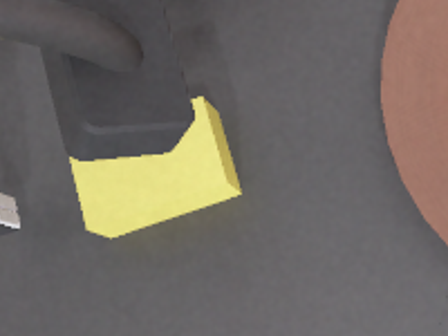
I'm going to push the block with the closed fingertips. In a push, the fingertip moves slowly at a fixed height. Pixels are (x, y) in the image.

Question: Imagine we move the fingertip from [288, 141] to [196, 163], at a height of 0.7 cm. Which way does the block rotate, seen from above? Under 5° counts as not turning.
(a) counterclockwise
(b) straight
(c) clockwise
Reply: b
